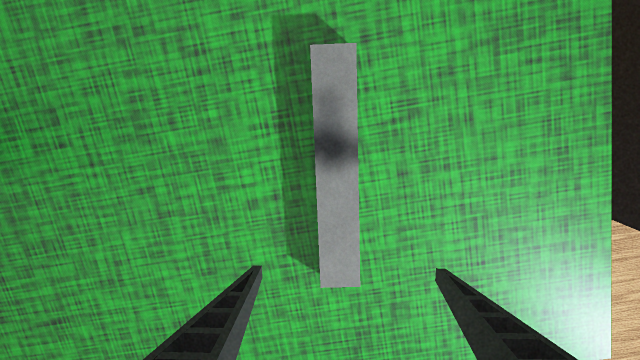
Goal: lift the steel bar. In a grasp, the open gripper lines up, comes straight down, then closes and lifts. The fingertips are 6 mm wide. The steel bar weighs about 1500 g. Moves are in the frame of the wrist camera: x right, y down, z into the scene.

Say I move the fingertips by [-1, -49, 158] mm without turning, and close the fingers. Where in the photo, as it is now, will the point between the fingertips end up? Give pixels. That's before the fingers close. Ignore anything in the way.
[332, 169]

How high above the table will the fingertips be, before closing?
13 mm

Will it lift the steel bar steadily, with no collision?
Yes.

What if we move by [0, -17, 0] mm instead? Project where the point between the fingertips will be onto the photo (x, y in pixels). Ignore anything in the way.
[348, 234]

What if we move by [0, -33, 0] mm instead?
[348, 195]

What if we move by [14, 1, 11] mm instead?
[376, 269]

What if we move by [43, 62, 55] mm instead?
[414, 352]

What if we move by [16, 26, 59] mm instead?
[367, 290]

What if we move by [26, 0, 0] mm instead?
[408, 273]

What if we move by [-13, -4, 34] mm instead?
[318, 247]

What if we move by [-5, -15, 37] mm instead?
[333, 226]
